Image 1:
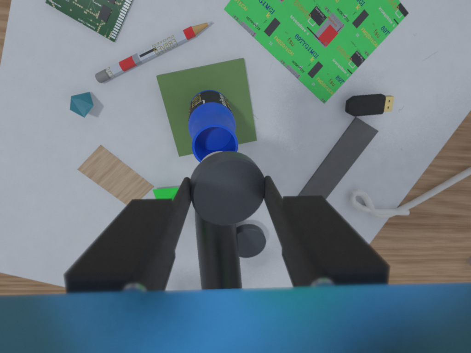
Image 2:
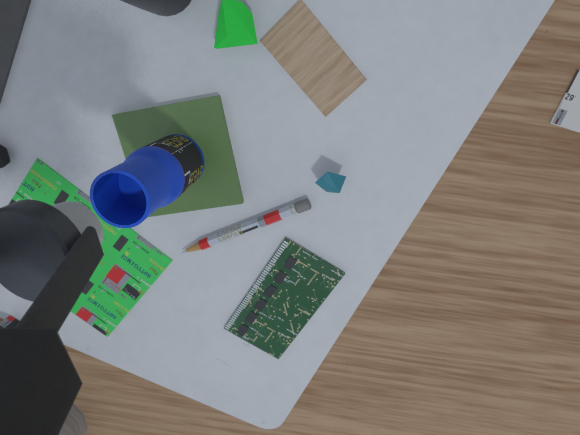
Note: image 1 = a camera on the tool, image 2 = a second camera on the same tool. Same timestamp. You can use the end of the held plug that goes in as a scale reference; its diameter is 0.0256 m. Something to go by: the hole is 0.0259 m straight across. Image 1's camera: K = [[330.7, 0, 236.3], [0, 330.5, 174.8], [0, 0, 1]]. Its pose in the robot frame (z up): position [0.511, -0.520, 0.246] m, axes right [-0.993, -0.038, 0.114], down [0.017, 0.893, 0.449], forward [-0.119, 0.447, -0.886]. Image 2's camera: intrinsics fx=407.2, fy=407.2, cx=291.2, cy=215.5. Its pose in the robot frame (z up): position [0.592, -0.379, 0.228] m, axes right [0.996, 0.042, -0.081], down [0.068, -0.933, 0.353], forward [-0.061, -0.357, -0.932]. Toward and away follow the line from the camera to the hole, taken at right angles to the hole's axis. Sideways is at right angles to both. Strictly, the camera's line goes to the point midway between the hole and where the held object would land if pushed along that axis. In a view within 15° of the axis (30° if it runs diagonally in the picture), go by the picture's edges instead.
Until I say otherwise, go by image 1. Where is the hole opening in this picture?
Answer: [215, 146]
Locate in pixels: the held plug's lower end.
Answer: [218, 170]
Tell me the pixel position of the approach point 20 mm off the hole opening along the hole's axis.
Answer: [217, 159]
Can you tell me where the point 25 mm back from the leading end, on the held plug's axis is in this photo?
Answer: [229, 192]
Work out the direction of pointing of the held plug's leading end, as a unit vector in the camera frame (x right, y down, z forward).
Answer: [-0.24, -0.42, 0.87]
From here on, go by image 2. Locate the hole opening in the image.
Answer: [119, 199]
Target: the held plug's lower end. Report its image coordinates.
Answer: [77, 228]
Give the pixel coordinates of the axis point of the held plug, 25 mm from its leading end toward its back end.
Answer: [26, 257]
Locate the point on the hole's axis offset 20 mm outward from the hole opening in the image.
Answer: [97, 214]
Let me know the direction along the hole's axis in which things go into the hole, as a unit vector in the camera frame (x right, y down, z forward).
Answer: [0.08, -0.35, 0.93]
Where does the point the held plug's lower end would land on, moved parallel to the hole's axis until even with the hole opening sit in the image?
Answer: [119, 199]
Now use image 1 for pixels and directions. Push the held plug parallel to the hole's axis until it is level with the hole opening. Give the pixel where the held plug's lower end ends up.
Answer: [215, 146]
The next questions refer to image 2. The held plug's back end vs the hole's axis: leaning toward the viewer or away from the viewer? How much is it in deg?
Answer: away, 7.0 deg
